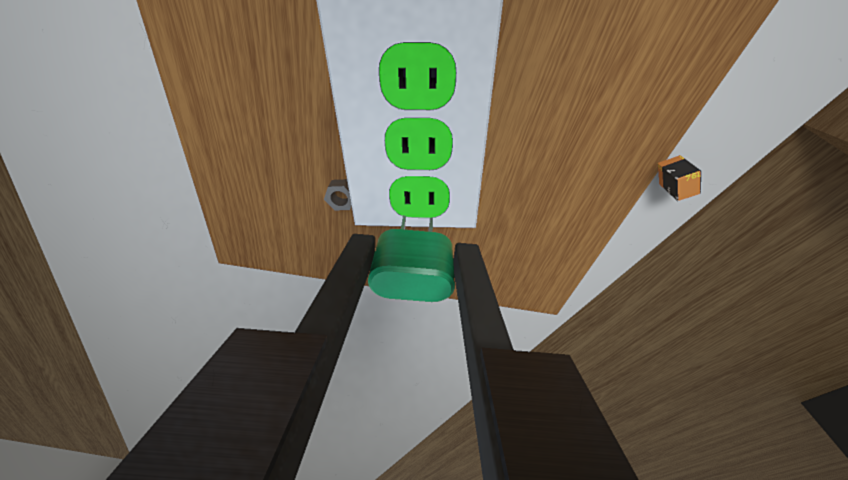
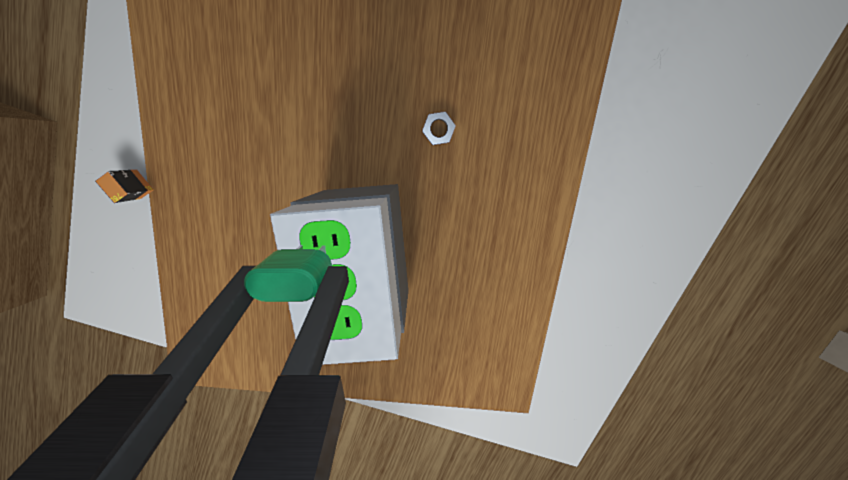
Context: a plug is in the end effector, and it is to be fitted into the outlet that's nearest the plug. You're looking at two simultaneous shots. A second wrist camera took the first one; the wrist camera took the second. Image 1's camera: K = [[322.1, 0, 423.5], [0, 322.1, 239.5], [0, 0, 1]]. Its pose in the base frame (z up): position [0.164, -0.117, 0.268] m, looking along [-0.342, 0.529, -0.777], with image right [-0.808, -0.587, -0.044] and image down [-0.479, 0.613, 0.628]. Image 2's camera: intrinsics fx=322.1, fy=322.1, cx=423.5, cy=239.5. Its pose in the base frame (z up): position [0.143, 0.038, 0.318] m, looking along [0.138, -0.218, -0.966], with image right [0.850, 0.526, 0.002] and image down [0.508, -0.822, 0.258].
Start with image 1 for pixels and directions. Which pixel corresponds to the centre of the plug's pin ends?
[417, 221]
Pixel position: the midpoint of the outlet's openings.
[419, 198]
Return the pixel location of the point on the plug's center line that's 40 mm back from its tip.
[412, 277]
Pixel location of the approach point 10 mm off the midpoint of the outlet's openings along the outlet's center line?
[418, 208]
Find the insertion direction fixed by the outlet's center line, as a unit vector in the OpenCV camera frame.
[0.04, -0.63, 0.78]
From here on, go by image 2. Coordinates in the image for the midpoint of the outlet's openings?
[324, 240]
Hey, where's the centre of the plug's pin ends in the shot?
[313, 250]
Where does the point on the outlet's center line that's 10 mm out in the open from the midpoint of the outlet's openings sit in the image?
[320, 245]
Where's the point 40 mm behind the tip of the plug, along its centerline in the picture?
[284, 281]
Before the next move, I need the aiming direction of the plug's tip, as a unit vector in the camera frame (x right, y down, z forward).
[0.00, -0.32, 0.95]
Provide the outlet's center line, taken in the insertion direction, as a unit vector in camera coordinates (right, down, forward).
[0.00, -0.26, 0.97]
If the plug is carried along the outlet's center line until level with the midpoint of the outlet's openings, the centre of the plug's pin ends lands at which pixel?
[324, 240]
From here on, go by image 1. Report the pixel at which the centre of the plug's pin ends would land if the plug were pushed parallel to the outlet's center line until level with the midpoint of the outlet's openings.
[419, 198]
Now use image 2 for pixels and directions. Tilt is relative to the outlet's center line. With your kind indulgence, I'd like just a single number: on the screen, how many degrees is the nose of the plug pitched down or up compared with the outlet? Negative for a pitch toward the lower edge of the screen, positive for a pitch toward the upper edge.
+4°
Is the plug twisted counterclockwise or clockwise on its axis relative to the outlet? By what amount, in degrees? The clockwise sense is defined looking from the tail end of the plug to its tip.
Clockwise, 5°
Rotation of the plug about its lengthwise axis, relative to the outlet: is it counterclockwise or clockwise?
Clockwise
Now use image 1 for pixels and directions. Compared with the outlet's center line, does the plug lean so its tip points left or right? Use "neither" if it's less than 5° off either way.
neither
